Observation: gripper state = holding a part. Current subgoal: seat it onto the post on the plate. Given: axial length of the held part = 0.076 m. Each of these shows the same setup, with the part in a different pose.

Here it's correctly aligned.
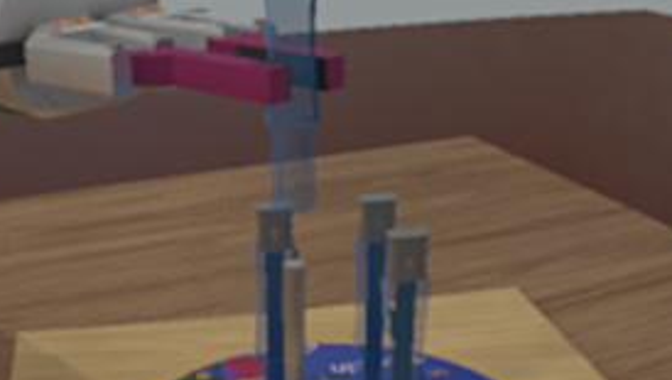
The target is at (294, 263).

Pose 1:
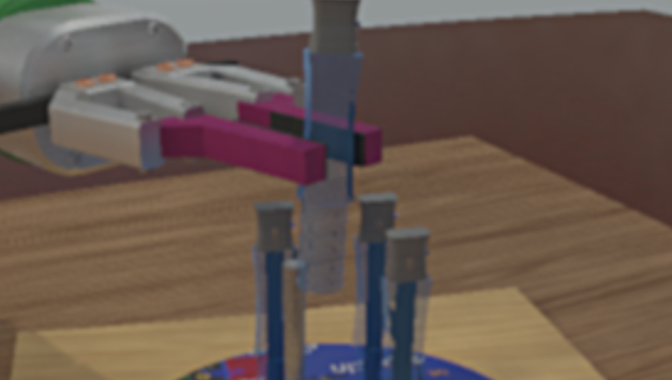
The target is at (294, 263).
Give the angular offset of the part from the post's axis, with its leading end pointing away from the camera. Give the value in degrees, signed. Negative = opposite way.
-2

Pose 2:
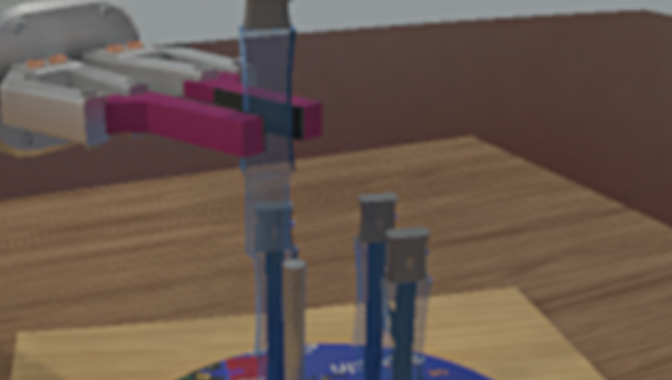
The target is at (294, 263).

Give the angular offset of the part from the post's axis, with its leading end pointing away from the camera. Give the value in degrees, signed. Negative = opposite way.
4

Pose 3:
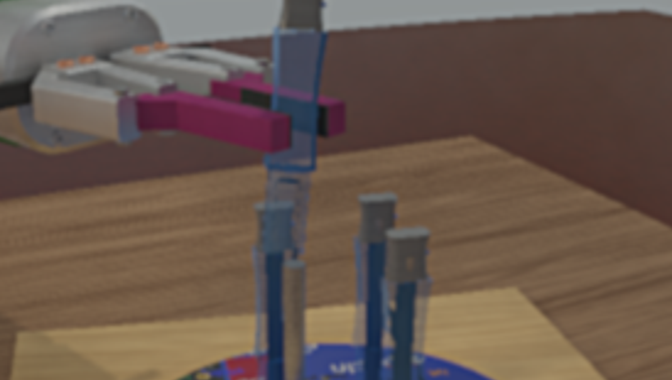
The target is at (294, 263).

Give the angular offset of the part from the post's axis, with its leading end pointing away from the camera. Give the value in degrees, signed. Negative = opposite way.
-5

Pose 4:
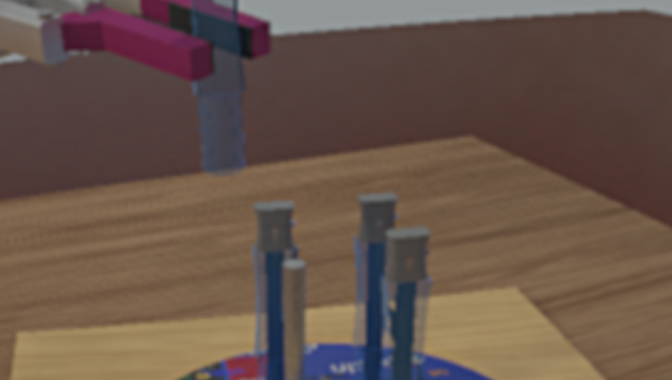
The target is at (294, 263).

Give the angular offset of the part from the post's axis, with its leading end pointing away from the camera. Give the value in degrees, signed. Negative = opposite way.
11

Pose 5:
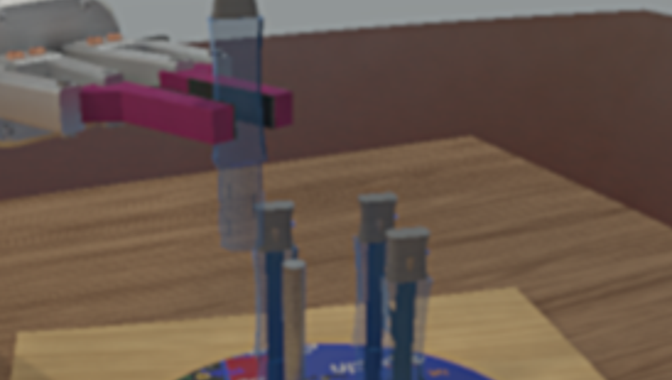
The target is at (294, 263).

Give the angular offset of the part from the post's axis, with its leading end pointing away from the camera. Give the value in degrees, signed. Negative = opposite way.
0

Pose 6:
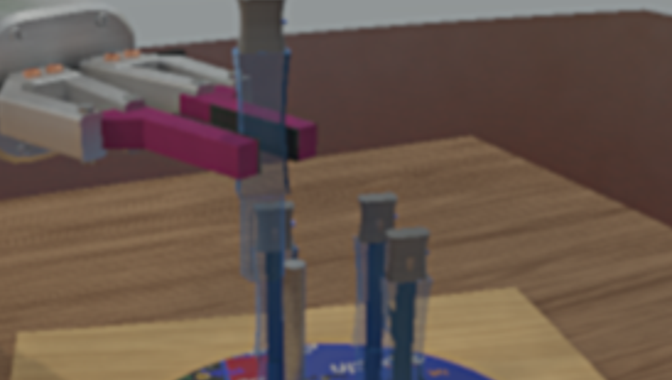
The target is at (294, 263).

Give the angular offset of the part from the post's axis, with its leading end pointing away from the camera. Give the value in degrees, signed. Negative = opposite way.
2

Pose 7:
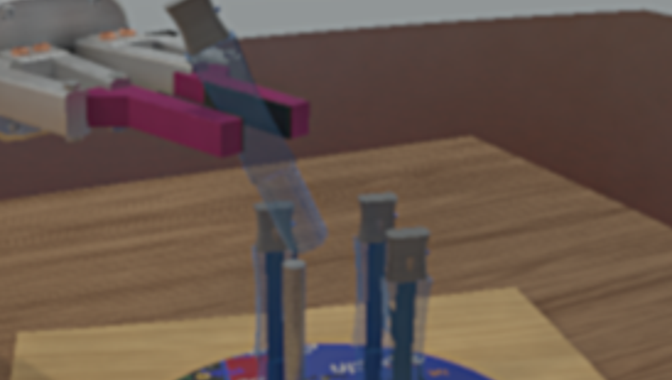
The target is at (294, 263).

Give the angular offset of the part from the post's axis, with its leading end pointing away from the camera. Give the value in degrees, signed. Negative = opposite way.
7
